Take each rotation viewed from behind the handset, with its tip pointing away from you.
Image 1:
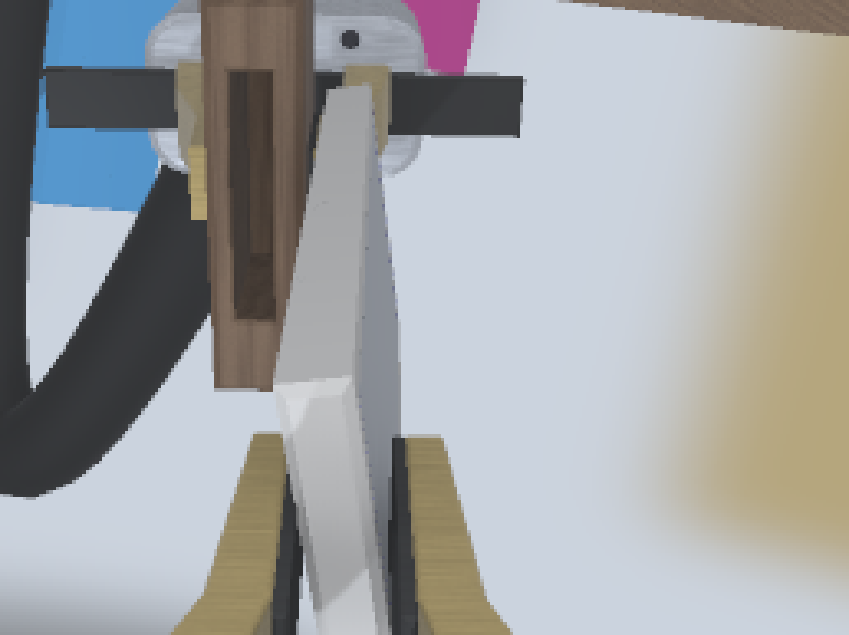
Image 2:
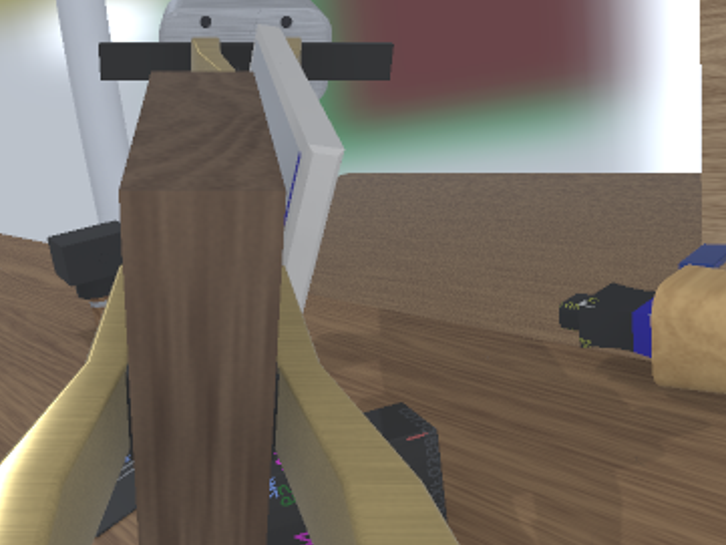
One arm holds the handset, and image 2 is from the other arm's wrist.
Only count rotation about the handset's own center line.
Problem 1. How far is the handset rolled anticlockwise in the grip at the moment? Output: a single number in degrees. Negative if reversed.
8
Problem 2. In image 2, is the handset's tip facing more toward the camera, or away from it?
toward
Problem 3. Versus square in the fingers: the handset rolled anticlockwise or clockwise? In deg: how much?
anticlockwise, 8°
